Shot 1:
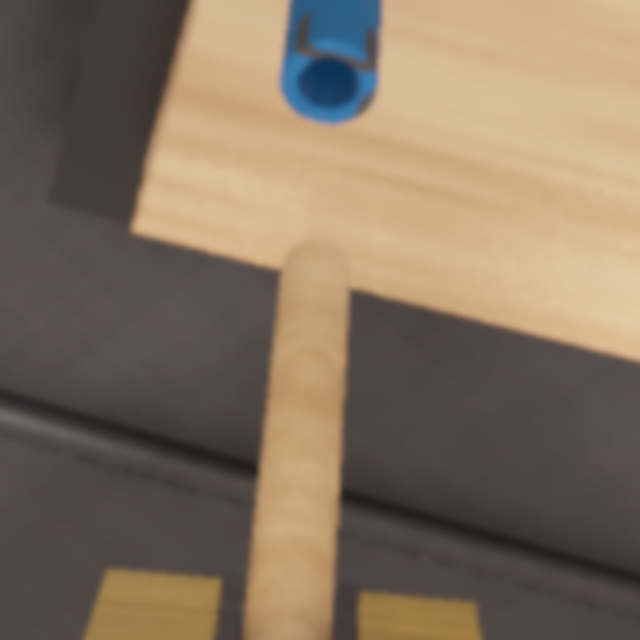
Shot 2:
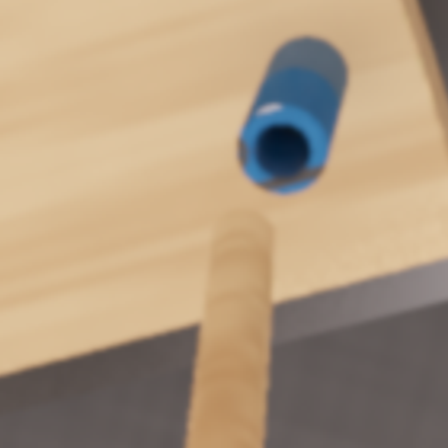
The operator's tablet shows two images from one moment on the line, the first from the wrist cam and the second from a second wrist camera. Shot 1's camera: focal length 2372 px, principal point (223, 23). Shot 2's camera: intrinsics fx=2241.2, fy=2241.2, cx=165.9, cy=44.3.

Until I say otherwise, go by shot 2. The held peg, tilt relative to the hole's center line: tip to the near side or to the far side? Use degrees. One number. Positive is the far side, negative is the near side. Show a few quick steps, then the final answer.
If it were straight, the held peg would be seen about 20° from end-on
It's seen about 27° from end-on
Its tail end leans 27 - 20 = 7° to the far side, so its tip points to the near side
So: -7

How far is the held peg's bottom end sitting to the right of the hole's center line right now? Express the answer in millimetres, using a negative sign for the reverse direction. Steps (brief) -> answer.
Tip at (244, 237), hole at (281, 151)
Gap along the axis ≈ 26.1 mm
Pushed straight in, it lands at (276, 147)
Its miss has a component of 6.8 px left
Scale that way ≈ 10.64 px/mm
Offset = 6.8 / 10.64 = 0.6 mm
So: -0.6

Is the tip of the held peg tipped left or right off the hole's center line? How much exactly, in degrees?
Left, 6 degrees
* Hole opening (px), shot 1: (328, 85)
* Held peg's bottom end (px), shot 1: (316, 268)
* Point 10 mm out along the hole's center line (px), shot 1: (322, 148)
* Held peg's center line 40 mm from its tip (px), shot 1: (292, 564)
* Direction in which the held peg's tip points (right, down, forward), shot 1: [0.07, -0.37, 0.92]
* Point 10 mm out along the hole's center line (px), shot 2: (270, 183)
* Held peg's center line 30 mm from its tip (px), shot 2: (226, 430)
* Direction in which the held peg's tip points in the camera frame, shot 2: [0.07, -0.37, 0.92]
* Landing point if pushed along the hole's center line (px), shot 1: (331, 91)

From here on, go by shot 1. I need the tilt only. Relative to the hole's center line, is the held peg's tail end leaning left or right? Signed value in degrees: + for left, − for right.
0

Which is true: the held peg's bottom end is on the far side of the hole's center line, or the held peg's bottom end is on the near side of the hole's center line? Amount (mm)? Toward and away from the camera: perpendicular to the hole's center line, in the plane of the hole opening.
Far side, 0.6 mm
